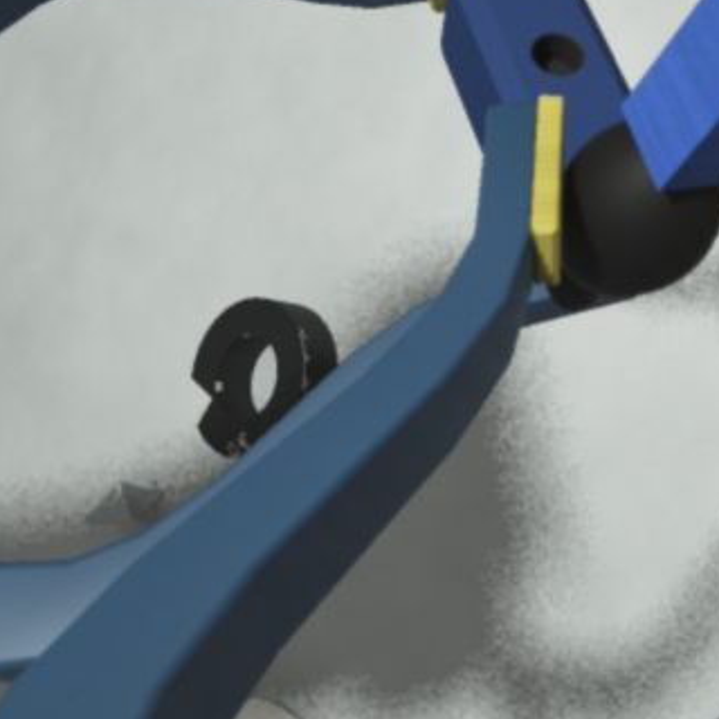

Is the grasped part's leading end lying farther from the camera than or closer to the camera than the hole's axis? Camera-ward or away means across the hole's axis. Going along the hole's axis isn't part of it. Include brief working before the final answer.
Tip at (571, 287), hole at (557, 53)
Gap along the axis ≈ 3.9 mm
Pushed straight in, it lands at (564, 305)
Its miss has a component of 238.7 px closer to the camera
Scale that way ≈ 7.65 px/mm
Offset = 238.7 / 7.65 = 31.2 mm
So: Closer
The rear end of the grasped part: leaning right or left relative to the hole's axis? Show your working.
Tip at (571, 287)
20 mm back along its center line: (663, 177)
If it were straight, that would be at (609, 175)
The difference has a component of 52.7 px right
At about 11.55 px/mm, that's 52.7 / 11.55 = 4.6 mm
Its rear end leans asin(4.6 / 20) = 13° that way, so its tip points left
So: Right
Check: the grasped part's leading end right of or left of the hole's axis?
Right
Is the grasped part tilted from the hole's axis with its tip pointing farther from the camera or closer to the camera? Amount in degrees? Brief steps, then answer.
Tip at (571, 287)
20 mm back along its center line: (663, 177)
If it were straight, that would be at (609, 175)
The difference has a component of 17.5 px farther from the camera
At about 9.42 px/mm, that's 17.5 / 9.42 = 1.9 mm
Its rear end leans asin(1.9 / 20) = 5° that way, so its tip points closer to the camera
So: Closer, 5°
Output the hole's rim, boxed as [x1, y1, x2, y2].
[532, 33, 583, 74]
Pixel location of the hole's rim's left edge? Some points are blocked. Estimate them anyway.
(533, 46)
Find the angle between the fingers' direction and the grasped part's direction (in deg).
78°
